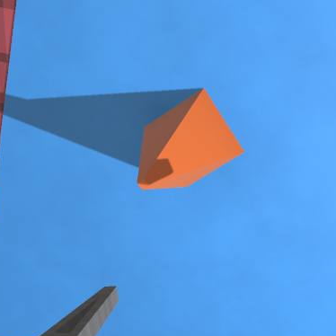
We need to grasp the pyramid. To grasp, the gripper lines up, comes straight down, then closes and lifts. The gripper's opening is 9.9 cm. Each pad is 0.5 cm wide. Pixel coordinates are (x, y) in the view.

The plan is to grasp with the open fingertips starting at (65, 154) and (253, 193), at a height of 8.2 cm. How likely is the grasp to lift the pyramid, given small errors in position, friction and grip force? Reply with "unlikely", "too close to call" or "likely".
too close to call
